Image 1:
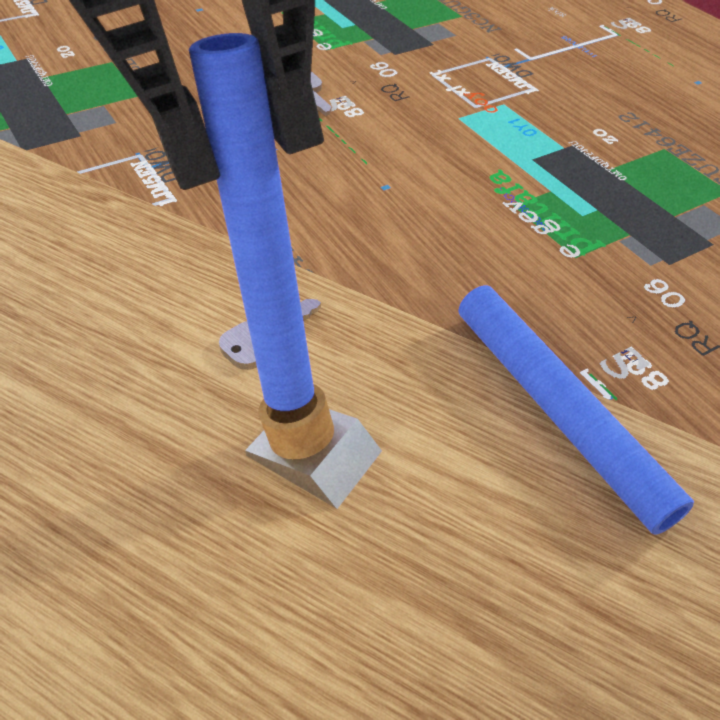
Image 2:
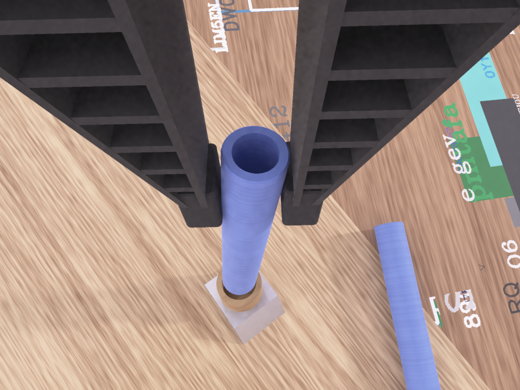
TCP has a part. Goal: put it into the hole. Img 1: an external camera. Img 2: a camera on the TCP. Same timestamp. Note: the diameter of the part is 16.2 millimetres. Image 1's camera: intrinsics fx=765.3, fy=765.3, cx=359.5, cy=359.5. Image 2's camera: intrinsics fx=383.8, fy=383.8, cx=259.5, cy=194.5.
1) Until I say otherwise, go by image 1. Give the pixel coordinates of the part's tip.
(288, 393)

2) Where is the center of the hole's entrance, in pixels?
(291, 404)

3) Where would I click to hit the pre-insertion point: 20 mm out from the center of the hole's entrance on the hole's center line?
(276, 357)

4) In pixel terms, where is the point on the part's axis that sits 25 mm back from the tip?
(277, 330)

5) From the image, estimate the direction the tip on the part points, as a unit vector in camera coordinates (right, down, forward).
[0.08, 0.78, 0.63]

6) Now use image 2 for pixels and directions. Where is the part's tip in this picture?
(239, 277)

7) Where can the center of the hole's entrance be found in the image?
(239, 282)

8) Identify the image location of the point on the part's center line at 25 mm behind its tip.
(241, 262)

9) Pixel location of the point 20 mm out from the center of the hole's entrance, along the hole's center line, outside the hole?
(236, 269)

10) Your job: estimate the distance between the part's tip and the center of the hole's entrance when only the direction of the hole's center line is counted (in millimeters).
4.0 mm

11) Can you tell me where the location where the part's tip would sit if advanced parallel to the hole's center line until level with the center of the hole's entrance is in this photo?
(239, 280)

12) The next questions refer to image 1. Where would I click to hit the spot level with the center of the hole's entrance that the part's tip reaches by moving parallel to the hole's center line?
(291, 402)

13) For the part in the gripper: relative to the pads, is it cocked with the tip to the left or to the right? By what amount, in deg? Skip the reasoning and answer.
Left, 5.7°

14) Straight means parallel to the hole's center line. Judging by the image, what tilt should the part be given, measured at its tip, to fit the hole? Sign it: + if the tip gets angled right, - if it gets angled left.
5.8°

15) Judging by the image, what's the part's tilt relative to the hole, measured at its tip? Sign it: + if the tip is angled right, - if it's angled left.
-5.8°

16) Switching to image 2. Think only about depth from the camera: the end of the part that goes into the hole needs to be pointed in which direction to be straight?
Toward the camera

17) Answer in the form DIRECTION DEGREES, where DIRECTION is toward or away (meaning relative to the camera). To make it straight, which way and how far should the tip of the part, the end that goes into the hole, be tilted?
toward 2.9
